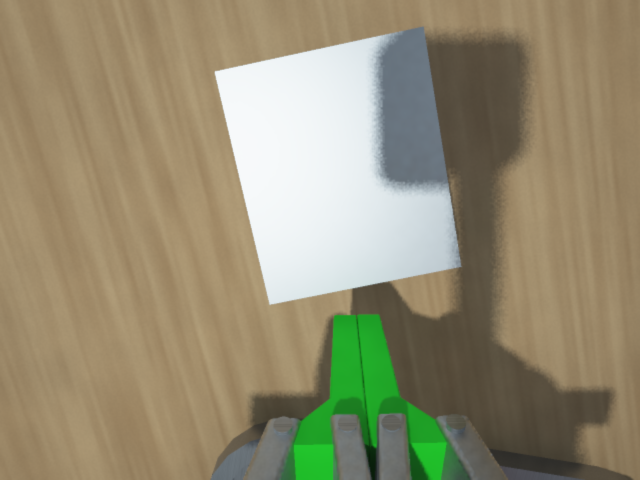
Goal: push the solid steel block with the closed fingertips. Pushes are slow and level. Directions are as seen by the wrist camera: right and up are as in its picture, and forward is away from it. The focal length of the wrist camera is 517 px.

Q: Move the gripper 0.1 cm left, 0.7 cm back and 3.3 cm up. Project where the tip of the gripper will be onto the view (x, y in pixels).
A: [354, 237]

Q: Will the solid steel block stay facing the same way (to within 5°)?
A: Yes
